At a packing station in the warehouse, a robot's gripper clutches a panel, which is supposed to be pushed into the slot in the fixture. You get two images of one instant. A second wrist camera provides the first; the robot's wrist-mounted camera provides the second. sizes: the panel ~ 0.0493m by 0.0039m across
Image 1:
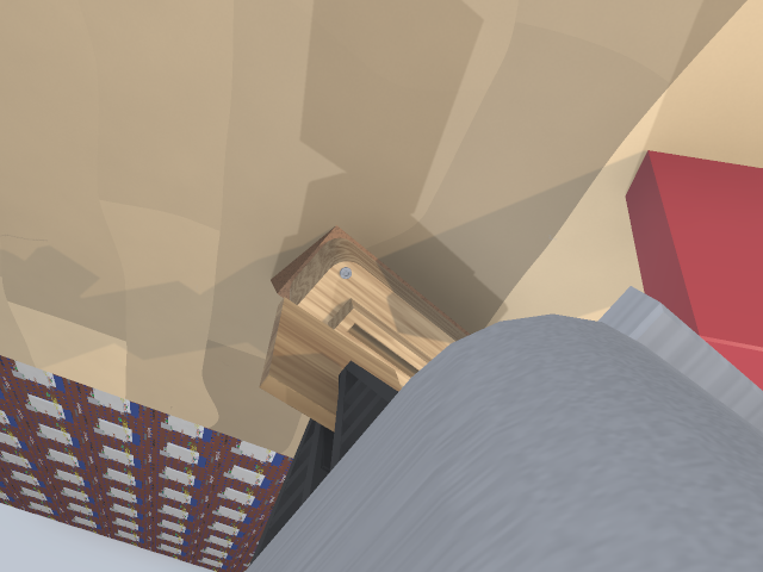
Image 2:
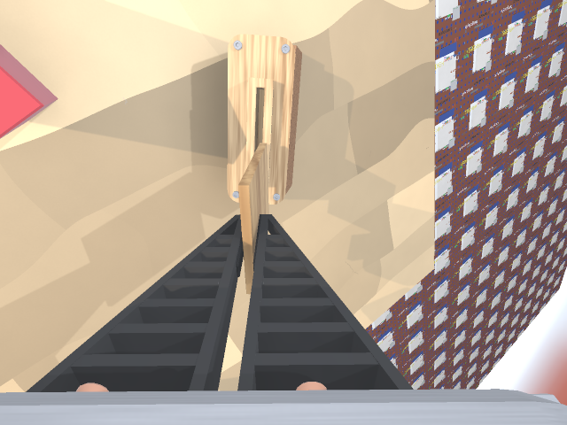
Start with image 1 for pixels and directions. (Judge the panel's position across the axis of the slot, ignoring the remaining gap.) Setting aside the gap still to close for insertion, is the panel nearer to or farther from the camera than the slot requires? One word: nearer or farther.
nearer
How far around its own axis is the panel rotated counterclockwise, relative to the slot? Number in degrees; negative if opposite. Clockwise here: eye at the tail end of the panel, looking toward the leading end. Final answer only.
4
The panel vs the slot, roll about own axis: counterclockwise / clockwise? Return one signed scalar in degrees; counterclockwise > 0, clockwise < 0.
4
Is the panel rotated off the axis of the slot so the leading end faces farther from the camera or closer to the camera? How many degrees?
Farther, 7 degrees
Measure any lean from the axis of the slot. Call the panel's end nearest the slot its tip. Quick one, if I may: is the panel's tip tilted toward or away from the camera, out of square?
Away
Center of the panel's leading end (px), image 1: x=338, y=338
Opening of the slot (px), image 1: x=399, y=363
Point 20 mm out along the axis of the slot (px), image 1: x=410, y=392
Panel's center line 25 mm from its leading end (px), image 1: x=342, y=367
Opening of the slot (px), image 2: x=258, y=135
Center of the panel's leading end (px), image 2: x=264, y=185
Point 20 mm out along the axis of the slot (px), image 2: x=256, y=140
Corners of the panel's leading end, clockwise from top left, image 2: x=259, y=142, x=267, y=142, x=269, y=223, x=262, y=223
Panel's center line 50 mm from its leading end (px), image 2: x=252, y=228
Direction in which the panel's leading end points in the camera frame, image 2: [0.05, -0.45, 0.89]
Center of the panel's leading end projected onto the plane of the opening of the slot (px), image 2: x=265, y=183
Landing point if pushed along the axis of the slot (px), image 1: x=337, y=333
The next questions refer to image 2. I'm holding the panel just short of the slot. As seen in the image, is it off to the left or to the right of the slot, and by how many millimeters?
To the right, 3.0 mm
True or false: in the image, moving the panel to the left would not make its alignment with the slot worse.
True
